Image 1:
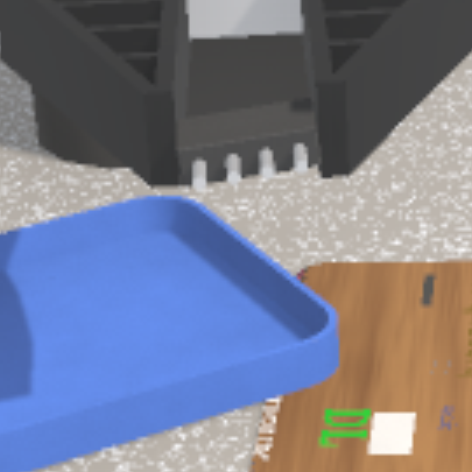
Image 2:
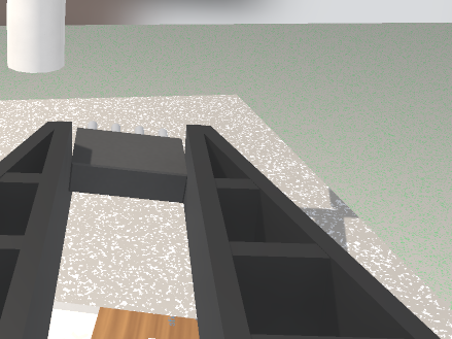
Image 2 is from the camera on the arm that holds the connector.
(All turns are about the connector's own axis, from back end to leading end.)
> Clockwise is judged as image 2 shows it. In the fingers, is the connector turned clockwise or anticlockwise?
clockwise
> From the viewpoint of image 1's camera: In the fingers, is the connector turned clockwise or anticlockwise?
anticlockwise
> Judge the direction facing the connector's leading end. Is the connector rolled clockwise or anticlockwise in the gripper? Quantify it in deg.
anticlockwise, 6°
